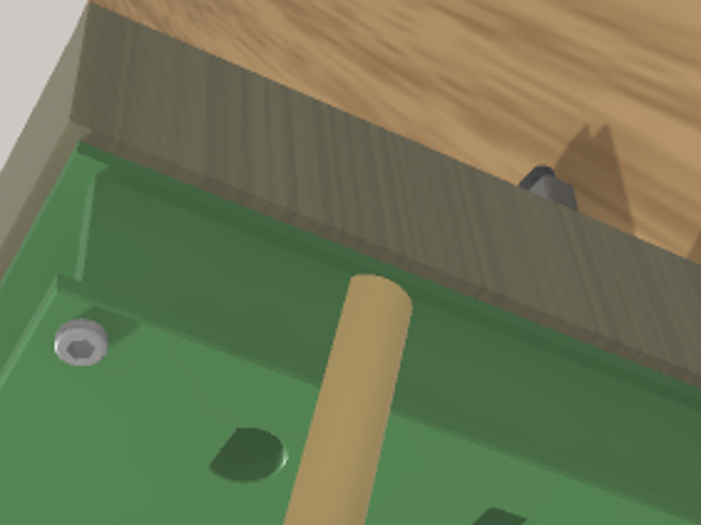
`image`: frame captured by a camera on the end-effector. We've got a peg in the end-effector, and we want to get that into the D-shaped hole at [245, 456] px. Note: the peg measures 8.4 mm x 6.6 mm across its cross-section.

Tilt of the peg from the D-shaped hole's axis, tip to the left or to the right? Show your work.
Tip at [373, 302]
20 mm back along its center line: [334, 454]
If it were straight, that would be at [392, 447]
The difference has a component of 57.8 px to the left
At about 10.5 px/mm, that's 57.8 / 10.5 = 5.5 mm
Its tail end leans asin(5.5 / 20) = 16° that way, so its tip points to the right
So: Right
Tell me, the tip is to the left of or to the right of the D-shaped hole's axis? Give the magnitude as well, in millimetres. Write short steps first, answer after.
Tip at [373, 302], D-shaped hole at [245, 456]
Gap along the axis ≈ 2.1 mm
Pushed straight in, it lands at [371, 288]
Its miss has a component of 136.8 px to the right
Scale that way ≈ 8.76 px/mm
Offset = 136.8 / 8.76 = 15.6 mm
So: Right, 15.6 mm
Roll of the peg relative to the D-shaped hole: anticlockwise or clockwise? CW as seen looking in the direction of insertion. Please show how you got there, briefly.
Across its tip, its midline runs from [343, 297] to [403, 307]
Matched to the D-shaped hole, that would run from [347, 287] to [399, 316]
So it's rolled about 30° anticlockwise
So: Anticlockwise
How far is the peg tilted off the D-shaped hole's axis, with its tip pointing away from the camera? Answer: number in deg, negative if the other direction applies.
-5
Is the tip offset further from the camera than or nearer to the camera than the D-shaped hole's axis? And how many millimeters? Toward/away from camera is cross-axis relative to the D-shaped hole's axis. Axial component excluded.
Nearer, 25.6 mm
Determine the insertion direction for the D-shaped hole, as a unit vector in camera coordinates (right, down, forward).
[-0.01, -0.57, 0.82]
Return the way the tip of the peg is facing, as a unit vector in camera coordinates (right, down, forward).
[0.26, -0.63, 0.74]
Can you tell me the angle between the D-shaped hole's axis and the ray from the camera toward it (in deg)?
49 deg
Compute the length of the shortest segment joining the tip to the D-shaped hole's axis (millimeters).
30.0 mm
